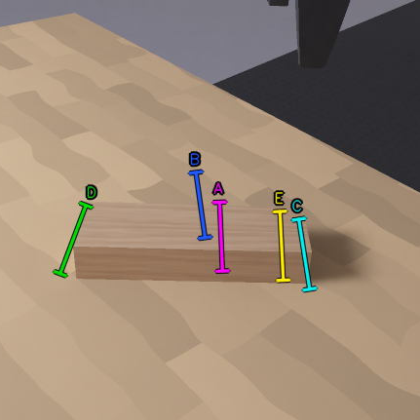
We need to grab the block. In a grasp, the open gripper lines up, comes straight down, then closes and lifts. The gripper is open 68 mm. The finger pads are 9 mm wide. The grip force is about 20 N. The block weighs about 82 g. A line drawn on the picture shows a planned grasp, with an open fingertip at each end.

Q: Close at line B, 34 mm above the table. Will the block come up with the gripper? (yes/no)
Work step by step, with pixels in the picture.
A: Open fingertips: (195, 172) and (205, 237)
Way in: clear.
Between the pads: nothing. They close 11 mm short of it.
Answer: no
